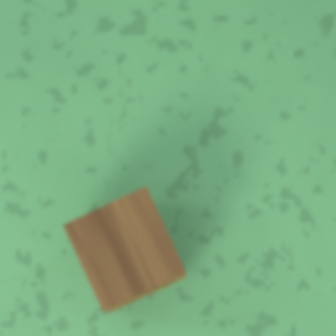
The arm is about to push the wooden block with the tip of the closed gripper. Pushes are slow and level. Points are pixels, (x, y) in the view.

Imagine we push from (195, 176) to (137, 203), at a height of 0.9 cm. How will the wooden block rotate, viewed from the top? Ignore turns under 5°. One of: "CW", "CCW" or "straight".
CCW

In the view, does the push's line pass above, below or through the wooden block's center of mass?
Above it

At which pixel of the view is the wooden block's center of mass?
(127, 252)
